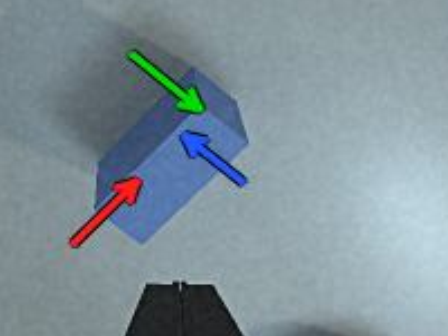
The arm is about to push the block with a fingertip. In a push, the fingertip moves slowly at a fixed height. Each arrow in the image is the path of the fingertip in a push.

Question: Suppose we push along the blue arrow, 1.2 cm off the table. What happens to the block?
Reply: It slides, and turns counterclockwise by about 35° (seen from above).
